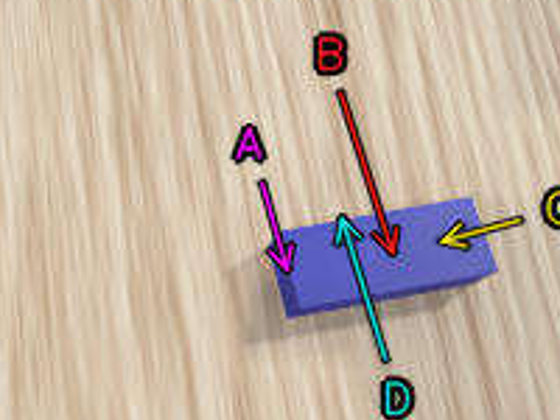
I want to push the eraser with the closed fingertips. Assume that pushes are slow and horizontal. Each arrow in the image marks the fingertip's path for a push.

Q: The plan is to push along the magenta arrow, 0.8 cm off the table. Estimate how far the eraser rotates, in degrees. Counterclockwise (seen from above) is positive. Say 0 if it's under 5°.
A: 25
